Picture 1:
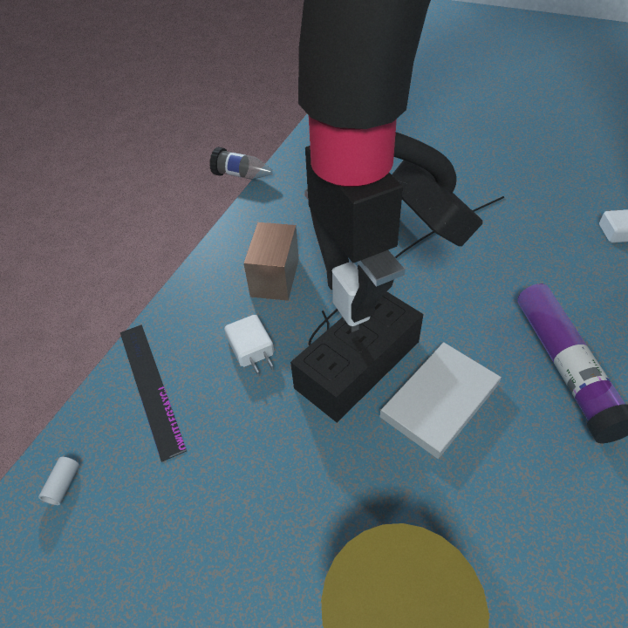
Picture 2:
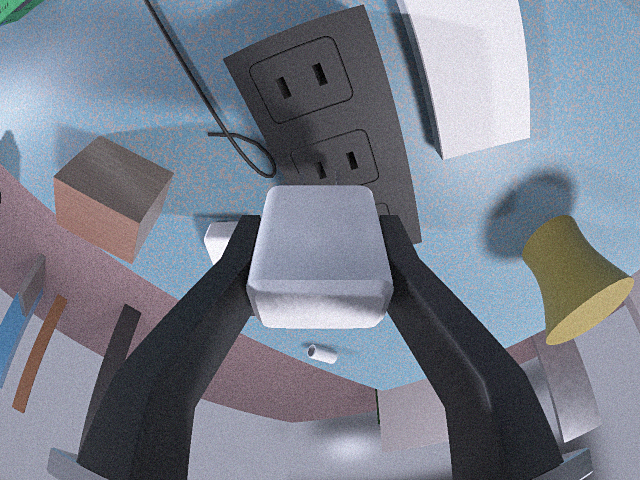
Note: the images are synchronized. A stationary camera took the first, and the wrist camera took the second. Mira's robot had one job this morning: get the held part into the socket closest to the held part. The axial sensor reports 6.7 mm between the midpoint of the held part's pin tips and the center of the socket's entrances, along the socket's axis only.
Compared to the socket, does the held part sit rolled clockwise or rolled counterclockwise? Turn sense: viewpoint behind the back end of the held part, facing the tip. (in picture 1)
clockwise
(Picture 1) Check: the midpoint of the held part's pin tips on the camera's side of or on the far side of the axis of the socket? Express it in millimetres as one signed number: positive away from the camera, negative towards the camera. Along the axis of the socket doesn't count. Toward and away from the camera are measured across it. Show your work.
Picture 1: tip at (351, 325), socket at (356, 334)
Picture 2: tip at (319, 177), socket at (336, 165)
Let g be the gap along the axis, d the offset away from picture 1's camera, and s the offset to the right in picture 1
s ≈ -4.2 mm
In picture 1 it looks 7.8 mm out along the axis: 0.62 g + 0.79 d + 0.01 s = 7.8
In picture 2 it looks 3.7 mm out along the axis: 0.49 g - 0.52 d - 0.7 s = 3.7
Solving: g = 6.6 mm, d = 4.8 mm
=> 4.8
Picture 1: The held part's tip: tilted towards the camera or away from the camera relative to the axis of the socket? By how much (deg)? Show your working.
Tip at (351, 325)
50 mm back along its center line: (351, 281)
If it were straight, that would be at (351, 281)
The difference has a component of 0.0 px towards the camera
At about 1.0 px/mm, that's 0.0 / 1.0 = 0.0 mm
Its back end leans asin(0.0 / 50) = 0° that way
=> 0 degrees
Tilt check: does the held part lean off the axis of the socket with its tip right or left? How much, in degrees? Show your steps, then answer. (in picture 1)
Tip at (351, 325)
50 mm back along its center line: (351, 281)
If it were straight, that would be at (351, 281)
The difference has a component of 0.0 px left
At about 1.38 px/mm, that's 0.0 / 1.38 = 0.0 mm
Its back end leans asin(0.0 / 50) = 0° that way
=> 0 degrees
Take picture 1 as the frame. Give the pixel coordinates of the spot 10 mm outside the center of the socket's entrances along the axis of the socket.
(356, 327)
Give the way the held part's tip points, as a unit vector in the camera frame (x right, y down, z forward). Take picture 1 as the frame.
[0.04, 0.65, 0.76]
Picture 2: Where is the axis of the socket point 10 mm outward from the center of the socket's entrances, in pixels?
(337, 179)
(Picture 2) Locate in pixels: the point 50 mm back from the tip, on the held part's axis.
(320, 292)
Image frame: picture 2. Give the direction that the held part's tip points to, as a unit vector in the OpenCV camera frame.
[0.00, -0.70, 0.72]
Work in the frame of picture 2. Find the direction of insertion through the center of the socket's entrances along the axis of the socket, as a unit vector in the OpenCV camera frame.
[0.00, -0.70, 0.72]
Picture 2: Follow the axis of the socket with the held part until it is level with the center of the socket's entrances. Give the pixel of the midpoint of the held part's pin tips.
(319, 168)
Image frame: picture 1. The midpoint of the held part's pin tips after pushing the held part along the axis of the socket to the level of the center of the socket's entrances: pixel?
(350, 330)
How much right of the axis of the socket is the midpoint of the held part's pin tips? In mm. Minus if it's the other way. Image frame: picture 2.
-6.2
